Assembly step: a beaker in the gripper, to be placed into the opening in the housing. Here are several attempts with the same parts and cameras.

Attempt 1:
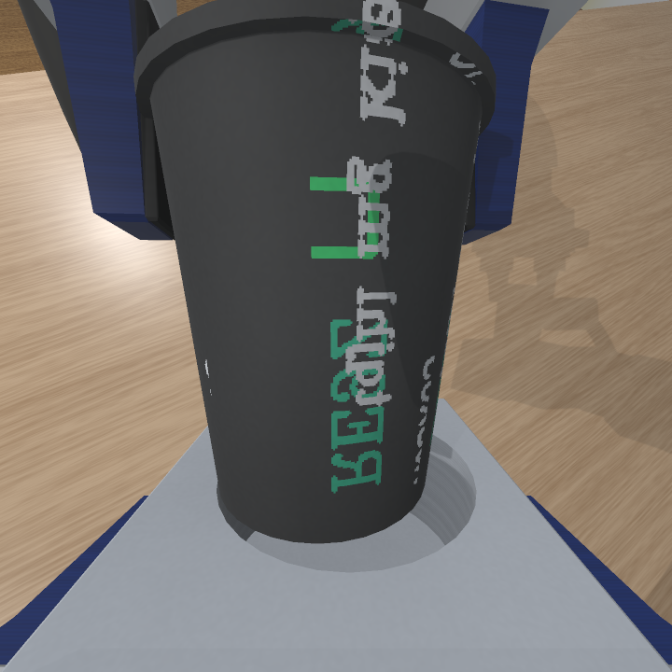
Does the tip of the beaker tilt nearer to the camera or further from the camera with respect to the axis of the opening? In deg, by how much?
0 degrees

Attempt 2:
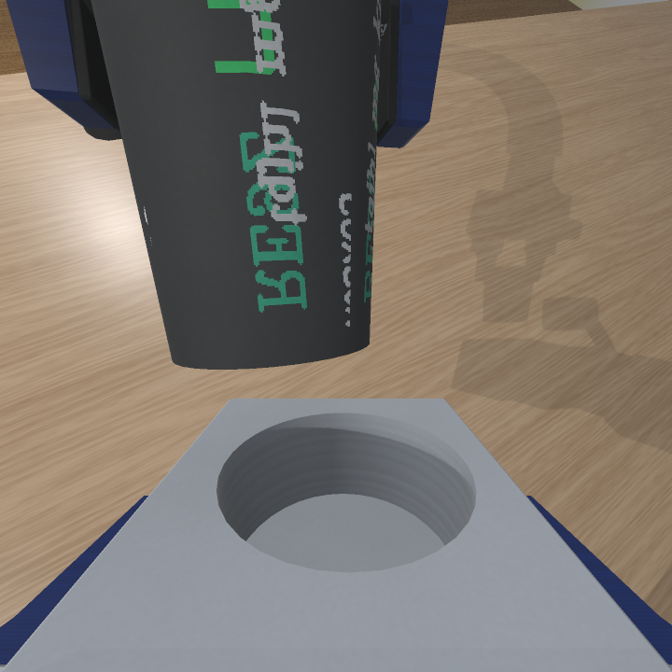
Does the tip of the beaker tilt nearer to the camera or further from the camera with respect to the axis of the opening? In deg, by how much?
4 degrees nearer

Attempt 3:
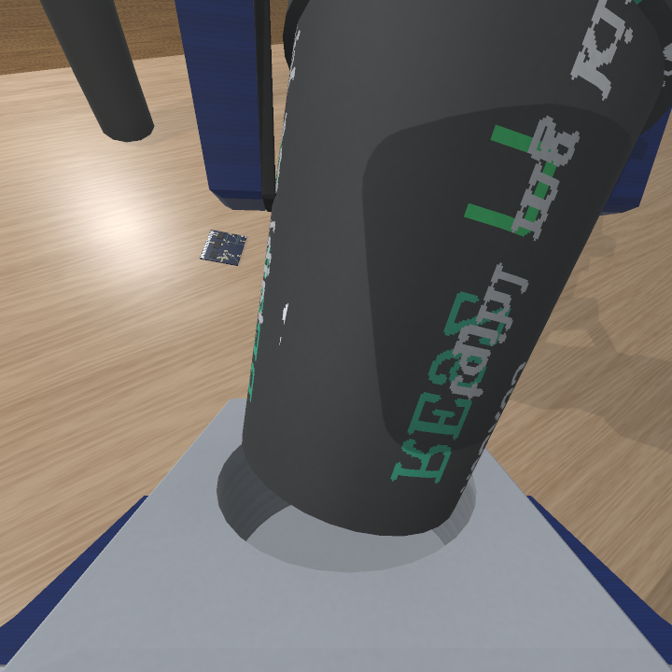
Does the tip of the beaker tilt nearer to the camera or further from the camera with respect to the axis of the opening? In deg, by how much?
1 degree nearer

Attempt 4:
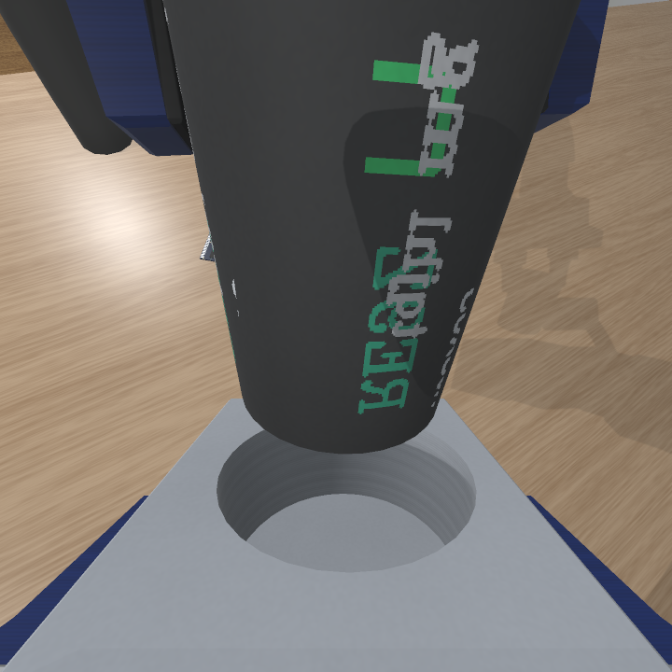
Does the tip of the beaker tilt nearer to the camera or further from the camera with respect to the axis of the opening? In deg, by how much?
16 degrees further

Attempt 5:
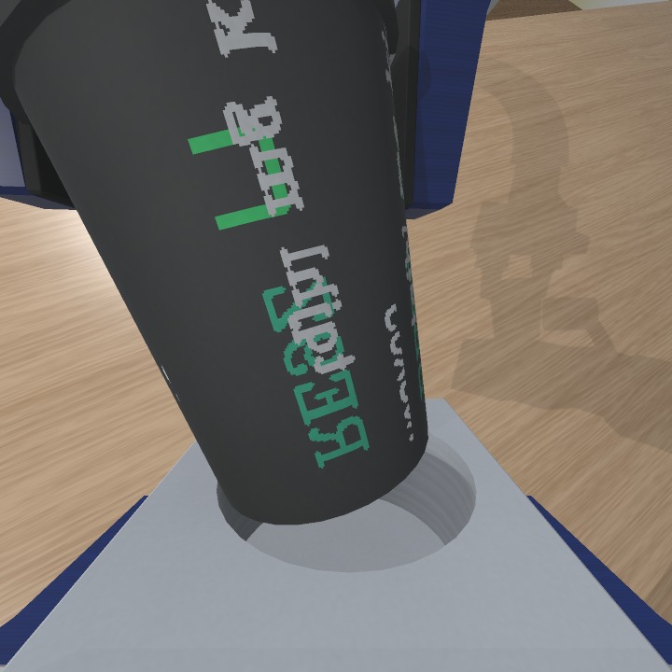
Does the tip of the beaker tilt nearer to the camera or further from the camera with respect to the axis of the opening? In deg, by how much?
3 degrees further

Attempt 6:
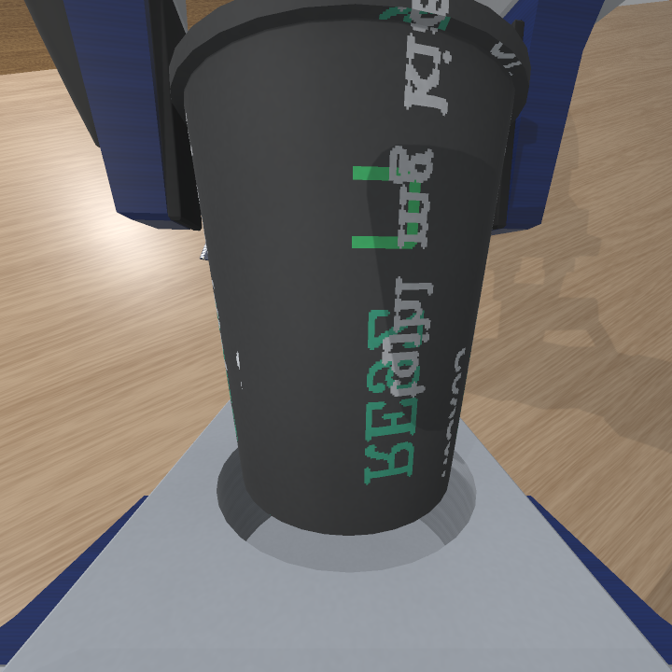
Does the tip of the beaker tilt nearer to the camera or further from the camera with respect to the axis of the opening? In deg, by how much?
0 degrees

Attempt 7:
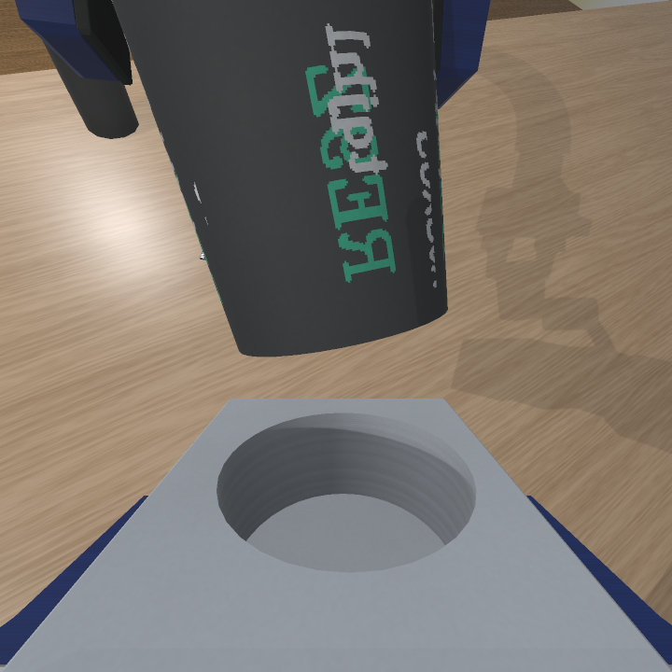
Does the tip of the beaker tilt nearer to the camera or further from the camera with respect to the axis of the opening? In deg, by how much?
0 degrees

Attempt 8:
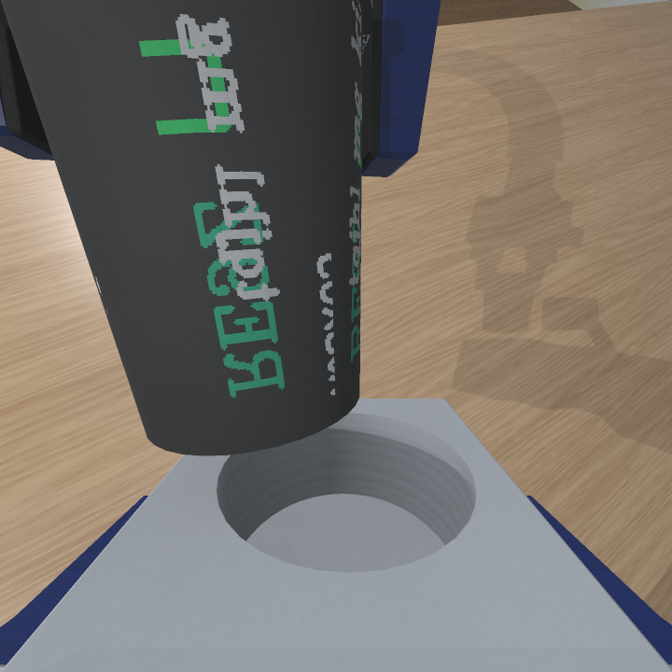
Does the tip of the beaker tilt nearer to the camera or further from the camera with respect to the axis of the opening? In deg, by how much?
0 degrees
